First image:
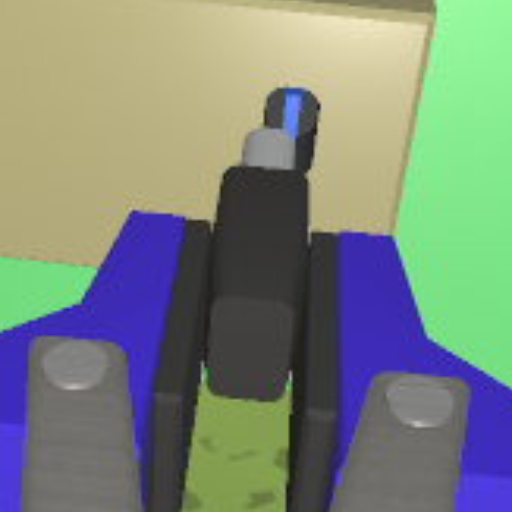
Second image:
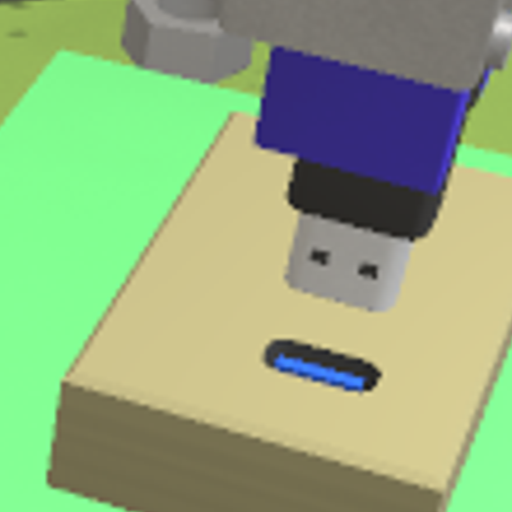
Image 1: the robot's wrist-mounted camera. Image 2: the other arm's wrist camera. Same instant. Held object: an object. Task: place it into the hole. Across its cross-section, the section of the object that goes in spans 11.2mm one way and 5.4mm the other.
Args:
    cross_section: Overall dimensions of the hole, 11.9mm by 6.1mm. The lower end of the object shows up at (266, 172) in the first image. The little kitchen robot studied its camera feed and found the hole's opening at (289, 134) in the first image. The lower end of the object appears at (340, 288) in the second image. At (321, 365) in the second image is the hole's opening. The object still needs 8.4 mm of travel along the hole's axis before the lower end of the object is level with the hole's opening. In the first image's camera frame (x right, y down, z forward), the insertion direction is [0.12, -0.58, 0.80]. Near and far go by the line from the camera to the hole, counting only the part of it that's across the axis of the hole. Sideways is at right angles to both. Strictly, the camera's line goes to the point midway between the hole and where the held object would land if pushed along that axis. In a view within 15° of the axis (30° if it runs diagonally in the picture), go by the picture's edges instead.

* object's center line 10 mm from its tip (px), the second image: (361, 206)

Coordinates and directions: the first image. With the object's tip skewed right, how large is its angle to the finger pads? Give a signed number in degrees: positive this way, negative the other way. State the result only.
0
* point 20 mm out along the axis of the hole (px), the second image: (359, 201)

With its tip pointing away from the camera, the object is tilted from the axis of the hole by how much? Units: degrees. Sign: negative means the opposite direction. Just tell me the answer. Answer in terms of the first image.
1
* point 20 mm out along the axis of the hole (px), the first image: (277, 236)
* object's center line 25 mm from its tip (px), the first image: (252, 318)
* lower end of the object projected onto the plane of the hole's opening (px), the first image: (271, 133)
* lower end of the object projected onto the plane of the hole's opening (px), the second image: (324, 355)

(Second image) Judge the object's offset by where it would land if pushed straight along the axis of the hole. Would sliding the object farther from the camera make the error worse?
Yes

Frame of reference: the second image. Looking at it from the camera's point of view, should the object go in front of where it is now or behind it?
front
